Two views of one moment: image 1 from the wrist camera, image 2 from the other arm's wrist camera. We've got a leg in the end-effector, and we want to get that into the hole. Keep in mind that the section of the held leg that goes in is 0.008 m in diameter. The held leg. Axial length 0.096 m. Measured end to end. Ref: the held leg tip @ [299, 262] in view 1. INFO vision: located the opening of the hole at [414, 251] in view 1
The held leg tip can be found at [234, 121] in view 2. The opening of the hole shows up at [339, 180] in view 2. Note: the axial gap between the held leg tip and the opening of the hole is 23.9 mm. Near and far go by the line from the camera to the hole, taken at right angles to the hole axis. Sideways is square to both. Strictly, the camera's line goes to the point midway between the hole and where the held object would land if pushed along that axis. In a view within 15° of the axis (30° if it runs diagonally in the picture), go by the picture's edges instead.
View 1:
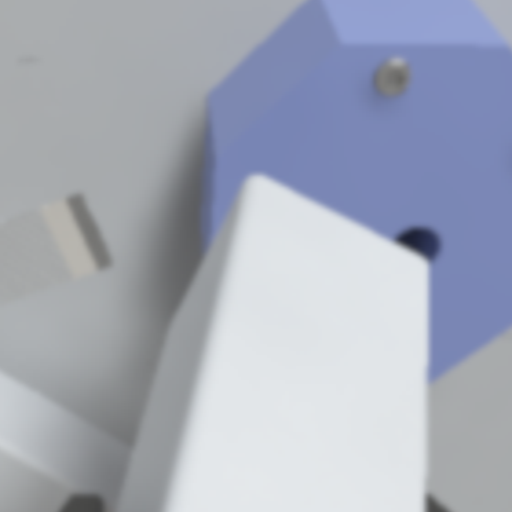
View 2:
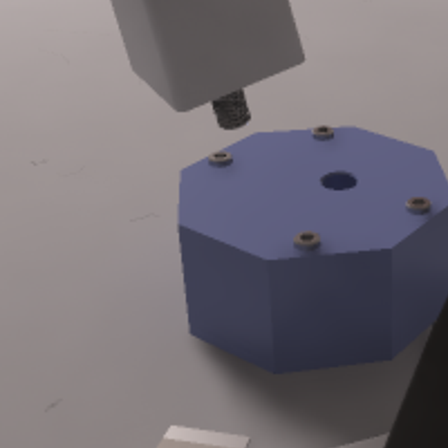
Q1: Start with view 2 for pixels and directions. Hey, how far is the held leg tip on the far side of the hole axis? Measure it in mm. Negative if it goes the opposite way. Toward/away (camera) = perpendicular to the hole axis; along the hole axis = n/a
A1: -12.5

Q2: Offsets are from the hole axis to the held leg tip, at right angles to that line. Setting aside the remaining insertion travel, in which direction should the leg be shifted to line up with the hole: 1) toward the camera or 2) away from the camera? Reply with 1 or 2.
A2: 2
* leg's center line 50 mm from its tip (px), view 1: [273, 418]

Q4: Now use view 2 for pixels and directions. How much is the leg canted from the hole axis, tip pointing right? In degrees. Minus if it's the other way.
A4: 10

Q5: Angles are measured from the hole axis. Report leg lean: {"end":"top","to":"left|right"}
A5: {"end":"top","to":"left"}
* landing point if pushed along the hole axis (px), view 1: [285, 200]

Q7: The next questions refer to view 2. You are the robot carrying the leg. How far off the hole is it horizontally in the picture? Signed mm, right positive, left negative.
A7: -24.7 mm

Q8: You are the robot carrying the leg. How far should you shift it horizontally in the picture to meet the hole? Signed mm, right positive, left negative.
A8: +24.7 mm
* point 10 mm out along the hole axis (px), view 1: [425, 276]
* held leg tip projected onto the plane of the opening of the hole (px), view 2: [241, 210]

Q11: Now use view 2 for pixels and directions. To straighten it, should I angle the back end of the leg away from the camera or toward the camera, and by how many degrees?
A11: Away from the camera, 5 degrees
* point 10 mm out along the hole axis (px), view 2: [338, 146]
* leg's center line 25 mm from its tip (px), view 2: [206, 25]
